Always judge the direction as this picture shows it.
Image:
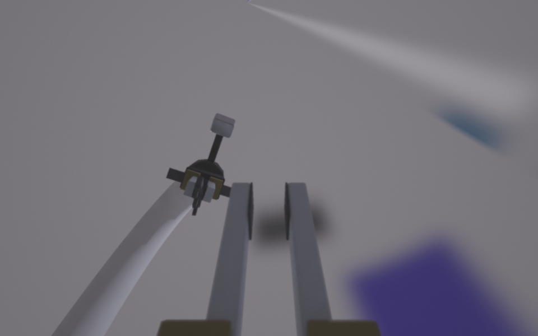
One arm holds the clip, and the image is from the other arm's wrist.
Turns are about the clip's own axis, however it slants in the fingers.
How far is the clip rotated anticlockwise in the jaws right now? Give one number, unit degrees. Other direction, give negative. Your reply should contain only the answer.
+14
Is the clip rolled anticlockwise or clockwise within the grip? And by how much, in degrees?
14° anticlockwise
